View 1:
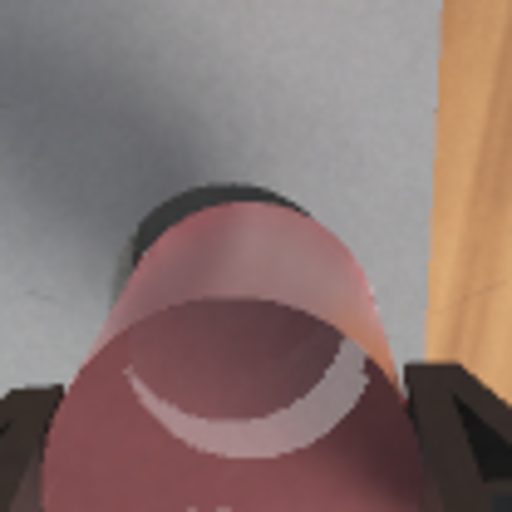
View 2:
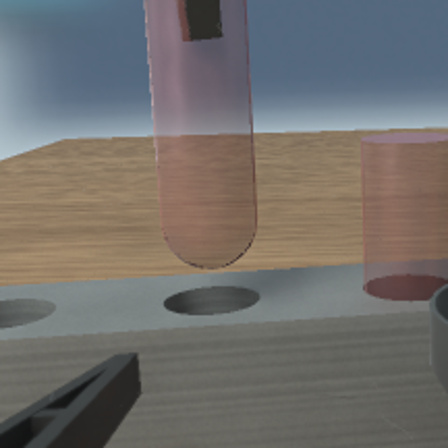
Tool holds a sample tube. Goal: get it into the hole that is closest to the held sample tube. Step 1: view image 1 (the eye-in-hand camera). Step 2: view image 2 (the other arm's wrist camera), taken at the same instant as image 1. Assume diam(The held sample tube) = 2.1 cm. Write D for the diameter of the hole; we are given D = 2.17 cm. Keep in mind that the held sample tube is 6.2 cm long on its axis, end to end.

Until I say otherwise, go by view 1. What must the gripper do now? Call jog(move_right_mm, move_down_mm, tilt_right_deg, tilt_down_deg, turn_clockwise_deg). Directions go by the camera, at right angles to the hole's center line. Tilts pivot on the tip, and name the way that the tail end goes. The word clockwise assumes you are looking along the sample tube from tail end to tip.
jog(-2.1, 0.5, 0, 0, 0)
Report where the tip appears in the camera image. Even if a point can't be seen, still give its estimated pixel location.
x=250, y=311
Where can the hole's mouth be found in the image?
x=229, y=302
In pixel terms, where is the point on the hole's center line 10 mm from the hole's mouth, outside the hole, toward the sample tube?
x=226, y=320
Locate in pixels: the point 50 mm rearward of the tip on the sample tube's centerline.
x=237, y=437
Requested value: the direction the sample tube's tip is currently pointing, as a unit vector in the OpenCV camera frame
[0.03, -0.04, 1.00]
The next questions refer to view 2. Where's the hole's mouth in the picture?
x=212, y=299
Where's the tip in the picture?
x=212, y=266
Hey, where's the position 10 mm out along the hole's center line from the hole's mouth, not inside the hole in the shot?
x=209, y=256
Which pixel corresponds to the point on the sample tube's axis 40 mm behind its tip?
x=200, y=82
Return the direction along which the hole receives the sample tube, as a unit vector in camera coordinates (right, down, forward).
[0.03, 0.98, 0.20]
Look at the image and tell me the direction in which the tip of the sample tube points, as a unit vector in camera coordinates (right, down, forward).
[0.03, 0.98, 0.20]
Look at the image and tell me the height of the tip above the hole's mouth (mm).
8.2 mm
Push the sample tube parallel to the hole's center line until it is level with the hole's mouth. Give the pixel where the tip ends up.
x=214, y=302
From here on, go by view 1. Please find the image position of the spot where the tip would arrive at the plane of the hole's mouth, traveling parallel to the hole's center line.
x=252, y=297
